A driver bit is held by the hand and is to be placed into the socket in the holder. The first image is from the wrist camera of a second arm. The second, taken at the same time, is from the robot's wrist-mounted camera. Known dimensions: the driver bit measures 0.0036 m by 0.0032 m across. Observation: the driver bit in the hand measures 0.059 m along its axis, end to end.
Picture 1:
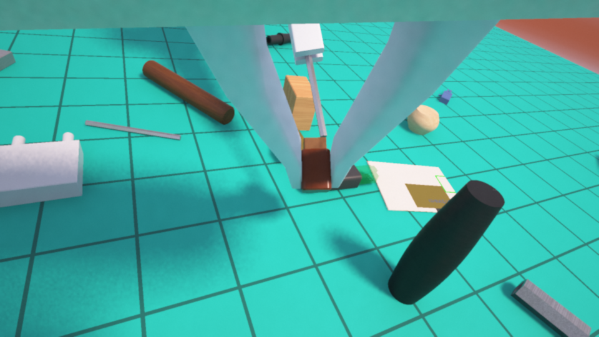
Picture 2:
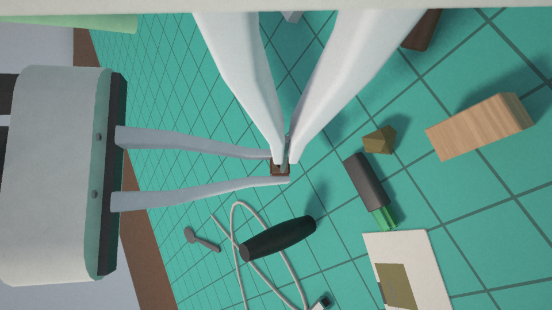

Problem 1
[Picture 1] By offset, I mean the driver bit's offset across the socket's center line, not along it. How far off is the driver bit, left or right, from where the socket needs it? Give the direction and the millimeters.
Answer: 4 mm right
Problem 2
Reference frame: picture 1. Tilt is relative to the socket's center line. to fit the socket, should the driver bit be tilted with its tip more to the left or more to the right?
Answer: left
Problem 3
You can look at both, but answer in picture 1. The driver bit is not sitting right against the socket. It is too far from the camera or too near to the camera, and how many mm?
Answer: Too far from the camera, by 2 mm.
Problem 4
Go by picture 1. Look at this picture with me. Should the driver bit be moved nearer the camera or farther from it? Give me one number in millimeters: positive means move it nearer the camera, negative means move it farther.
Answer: +2 mm
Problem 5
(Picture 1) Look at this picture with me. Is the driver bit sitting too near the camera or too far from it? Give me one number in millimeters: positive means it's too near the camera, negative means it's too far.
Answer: -2 mm
